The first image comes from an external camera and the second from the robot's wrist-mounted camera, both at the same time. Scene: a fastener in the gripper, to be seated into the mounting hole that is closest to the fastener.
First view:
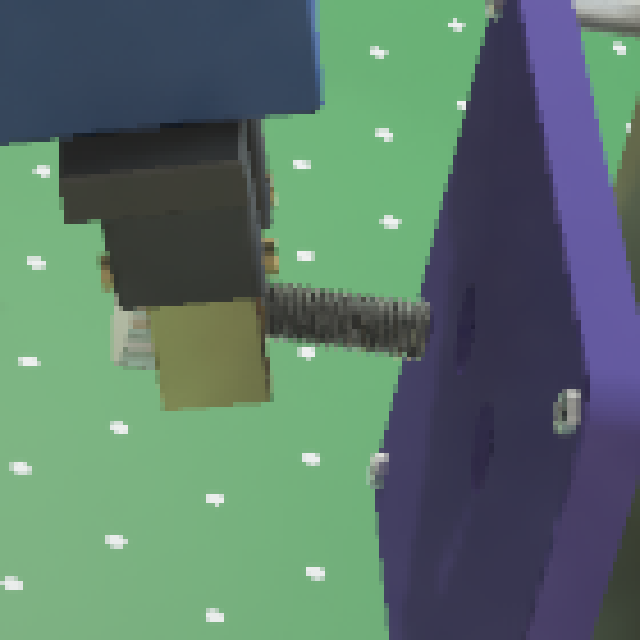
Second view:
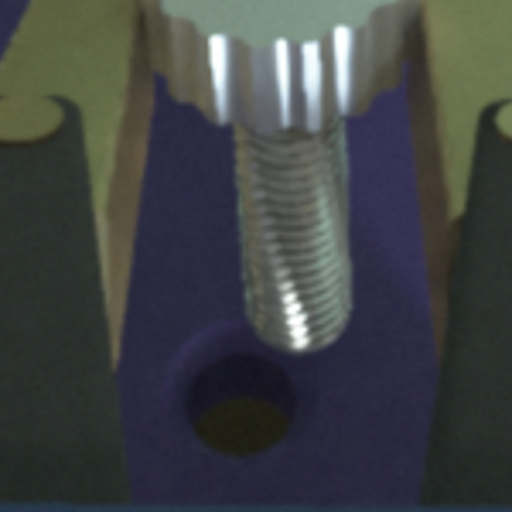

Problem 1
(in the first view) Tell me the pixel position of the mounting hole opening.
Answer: (465, 329)

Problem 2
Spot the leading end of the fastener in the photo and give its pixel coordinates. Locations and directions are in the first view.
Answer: (424, 331)

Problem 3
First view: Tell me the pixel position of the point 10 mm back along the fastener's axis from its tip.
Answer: (345, 320)

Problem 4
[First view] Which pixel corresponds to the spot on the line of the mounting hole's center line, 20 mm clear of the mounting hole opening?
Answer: (304, 307)

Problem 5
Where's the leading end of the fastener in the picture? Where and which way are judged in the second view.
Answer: (298, 307)

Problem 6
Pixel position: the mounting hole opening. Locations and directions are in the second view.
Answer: (241, 389)

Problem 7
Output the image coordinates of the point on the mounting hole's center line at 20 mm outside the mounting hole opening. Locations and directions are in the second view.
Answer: (237, 204)

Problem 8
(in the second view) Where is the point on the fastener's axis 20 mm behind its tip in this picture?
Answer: (289, 124)

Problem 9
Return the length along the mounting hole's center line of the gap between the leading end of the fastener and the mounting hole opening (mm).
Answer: 4

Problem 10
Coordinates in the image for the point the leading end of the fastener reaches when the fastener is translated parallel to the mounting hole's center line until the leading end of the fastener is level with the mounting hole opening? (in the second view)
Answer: (298, 341)

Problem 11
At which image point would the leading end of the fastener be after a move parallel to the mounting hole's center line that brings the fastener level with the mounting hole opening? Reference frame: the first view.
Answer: (456, 335)

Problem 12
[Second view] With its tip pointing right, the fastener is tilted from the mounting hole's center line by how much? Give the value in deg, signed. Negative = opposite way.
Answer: 2.1

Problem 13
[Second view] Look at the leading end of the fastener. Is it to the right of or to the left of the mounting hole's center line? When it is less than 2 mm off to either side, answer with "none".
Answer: Right

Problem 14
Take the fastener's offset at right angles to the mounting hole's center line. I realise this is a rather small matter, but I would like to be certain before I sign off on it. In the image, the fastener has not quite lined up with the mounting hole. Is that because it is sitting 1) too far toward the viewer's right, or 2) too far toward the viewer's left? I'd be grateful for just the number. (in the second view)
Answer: 1

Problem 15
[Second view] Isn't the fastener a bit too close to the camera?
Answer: No

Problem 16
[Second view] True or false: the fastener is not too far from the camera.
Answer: False

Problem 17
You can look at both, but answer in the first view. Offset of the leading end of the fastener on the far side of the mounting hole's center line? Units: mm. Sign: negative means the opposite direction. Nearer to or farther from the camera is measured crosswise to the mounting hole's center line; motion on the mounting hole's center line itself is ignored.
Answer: 6

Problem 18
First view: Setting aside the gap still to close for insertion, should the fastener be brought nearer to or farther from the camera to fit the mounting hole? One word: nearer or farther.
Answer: nearer
